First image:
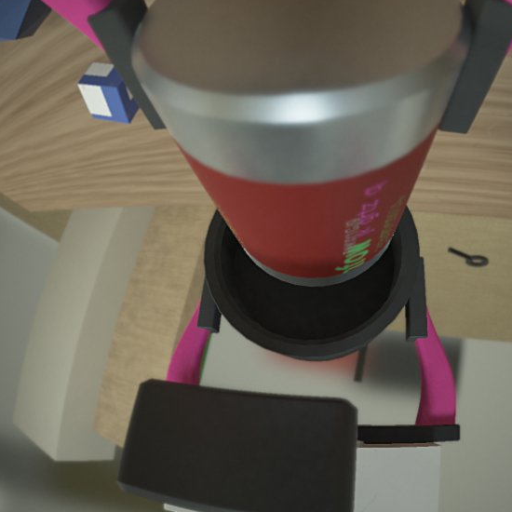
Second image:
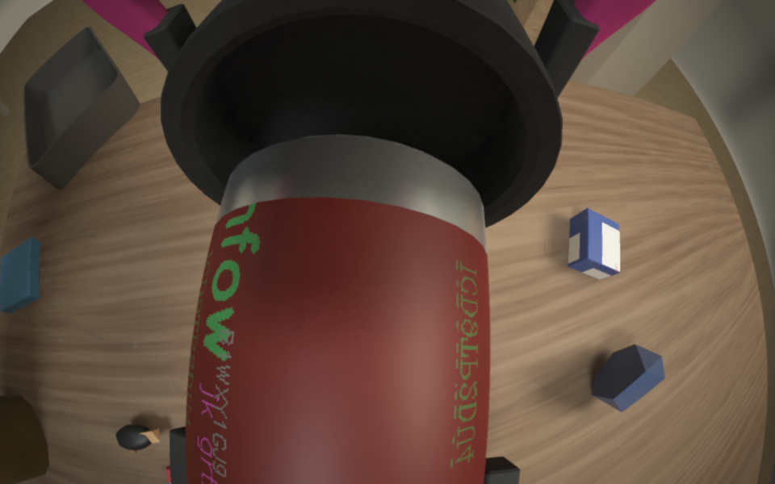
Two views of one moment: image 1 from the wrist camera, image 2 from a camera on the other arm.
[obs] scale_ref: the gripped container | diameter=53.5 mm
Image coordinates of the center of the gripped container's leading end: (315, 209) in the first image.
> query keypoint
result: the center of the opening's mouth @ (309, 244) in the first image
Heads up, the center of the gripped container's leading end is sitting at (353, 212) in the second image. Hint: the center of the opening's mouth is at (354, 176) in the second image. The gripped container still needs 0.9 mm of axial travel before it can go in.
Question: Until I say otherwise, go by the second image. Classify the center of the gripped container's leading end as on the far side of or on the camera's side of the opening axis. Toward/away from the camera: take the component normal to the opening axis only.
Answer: far side

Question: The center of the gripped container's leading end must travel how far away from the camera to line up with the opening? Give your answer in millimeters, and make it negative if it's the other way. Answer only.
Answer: -12.3

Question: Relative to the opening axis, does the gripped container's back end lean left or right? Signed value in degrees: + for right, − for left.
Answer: -1

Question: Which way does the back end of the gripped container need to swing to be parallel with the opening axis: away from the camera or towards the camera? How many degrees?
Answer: 0°
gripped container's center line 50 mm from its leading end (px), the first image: (306, 105)
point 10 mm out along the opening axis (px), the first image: (307, 233)
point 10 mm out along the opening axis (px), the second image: (349, 227)
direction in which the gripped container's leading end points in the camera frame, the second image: [0.05, -0.93, 0.37]
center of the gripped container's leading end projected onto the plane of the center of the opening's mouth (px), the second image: (354, 208)
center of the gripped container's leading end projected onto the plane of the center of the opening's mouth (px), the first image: (315, 210)
